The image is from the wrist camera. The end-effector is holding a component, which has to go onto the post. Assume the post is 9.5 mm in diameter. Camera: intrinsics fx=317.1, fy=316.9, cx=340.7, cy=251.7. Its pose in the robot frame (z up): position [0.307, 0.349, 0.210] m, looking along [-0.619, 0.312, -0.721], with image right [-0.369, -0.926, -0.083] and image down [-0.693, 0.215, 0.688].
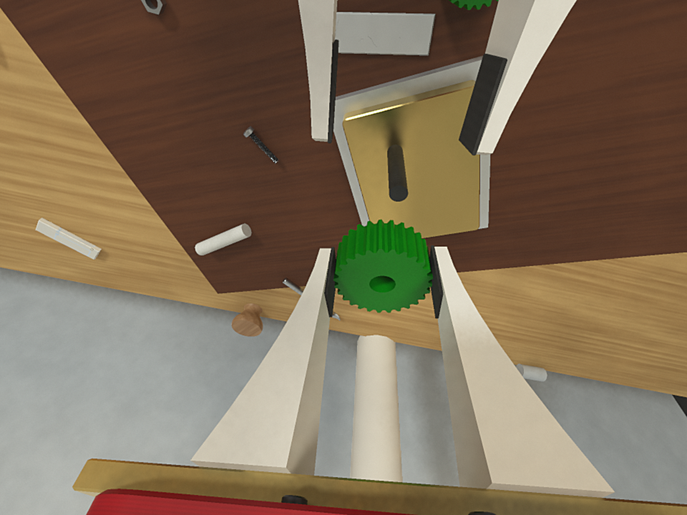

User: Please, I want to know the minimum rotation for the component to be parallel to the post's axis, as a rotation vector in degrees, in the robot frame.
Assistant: [0, 1, 0]
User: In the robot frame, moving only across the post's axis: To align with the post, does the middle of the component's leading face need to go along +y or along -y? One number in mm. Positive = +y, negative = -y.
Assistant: -8.8
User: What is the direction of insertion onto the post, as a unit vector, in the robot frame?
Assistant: [0.00, 0.00, -1.00]
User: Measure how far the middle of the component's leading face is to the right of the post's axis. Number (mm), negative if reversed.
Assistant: -8.8
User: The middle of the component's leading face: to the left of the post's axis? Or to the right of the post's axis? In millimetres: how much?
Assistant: Left, 8.8 mm
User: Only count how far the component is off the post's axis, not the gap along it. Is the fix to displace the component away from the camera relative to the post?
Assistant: No
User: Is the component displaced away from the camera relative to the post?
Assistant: Yes
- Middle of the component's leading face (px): [382, 254]
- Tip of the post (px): [398, 193]
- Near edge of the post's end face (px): [398, 185]
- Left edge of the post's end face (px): [389, 194]
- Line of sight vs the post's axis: 33°
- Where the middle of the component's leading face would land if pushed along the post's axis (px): [381, 196]
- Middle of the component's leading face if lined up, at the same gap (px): [403, 251]
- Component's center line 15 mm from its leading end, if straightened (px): [382, 282]
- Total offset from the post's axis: 8.8 mm
